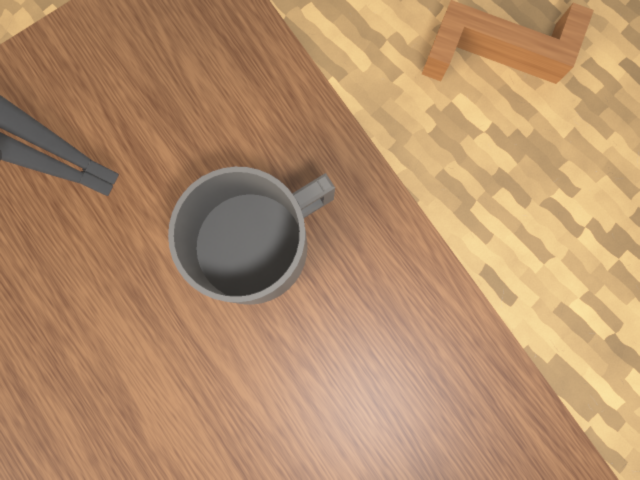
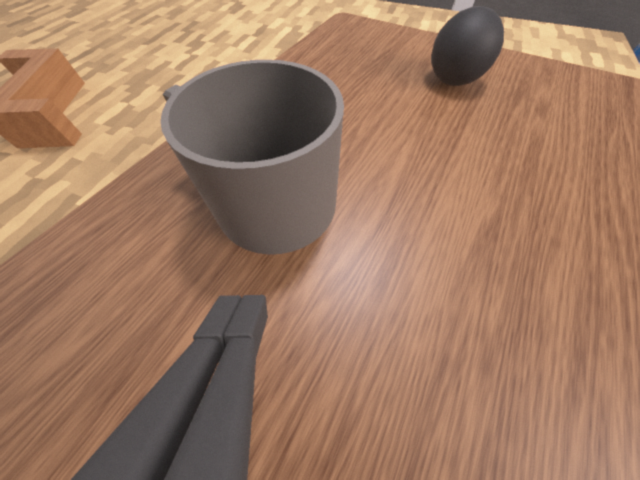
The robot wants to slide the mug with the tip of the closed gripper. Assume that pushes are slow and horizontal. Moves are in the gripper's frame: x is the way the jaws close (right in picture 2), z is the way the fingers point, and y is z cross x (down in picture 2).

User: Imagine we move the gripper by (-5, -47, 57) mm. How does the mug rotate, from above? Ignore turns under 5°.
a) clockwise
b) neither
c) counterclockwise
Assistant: b

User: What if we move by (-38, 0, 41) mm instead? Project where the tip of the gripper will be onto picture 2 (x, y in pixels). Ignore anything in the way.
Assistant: (191, 260)

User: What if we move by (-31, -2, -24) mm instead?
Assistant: (101, 355)

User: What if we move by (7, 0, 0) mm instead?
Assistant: (264, 306)

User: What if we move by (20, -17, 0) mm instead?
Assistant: (297, 262)
